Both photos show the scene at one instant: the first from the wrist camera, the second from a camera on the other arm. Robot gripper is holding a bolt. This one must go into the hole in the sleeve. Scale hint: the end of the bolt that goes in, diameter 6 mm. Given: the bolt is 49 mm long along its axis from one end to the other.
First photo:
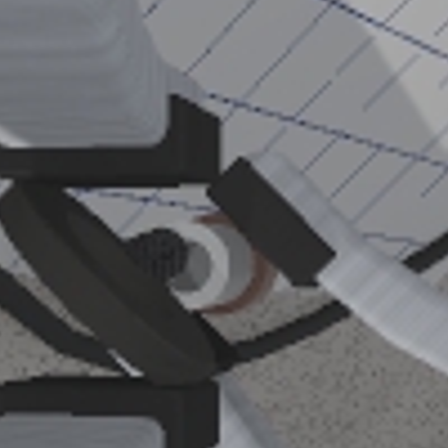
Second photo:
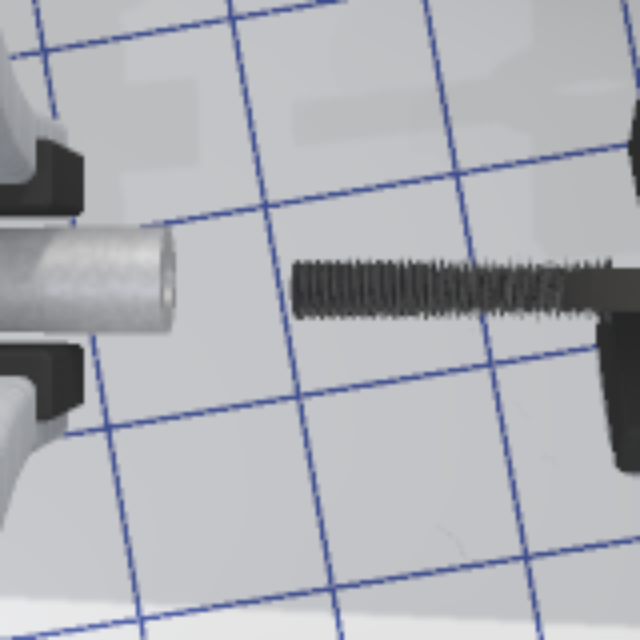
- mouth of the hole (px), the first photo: (185, 266)
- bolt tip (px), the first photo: (163, 253)
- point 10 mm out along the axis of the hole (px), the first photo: (168, 267)
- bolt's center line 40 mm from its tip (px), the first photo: (99, 284)
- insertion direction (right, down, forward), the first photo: [0.24, -0.04, 0.97]
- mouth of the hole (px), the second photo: (168, 280)
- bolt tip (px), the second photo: (295, 289)
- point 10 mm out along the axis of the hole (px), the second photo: (271, 280)
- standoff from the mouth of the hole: 12.1 mm
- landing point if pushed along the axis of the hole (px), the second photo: (170, 289)
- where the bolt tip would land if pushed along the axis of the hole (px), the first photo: (183, 252)
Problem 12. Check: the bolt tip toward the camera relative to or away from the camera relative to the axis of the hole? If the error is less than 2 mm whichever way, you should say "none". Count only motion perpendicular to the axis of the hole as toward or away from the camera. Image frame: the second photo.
none
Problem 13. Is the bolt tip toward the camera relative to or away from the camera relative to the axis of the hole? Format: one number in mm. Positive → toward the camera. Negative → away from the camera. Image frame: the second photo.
-1.3
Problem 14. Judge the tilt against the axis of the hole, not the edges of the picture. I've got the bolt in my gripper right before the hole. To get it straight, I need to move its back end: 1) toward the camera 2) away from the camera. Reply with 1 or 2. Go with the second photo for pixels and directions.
2
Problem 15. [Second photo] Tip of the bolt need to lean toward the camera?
Yes
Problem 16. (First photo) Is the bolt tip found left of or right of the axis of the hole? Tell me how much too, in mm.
left, 0.2 mm
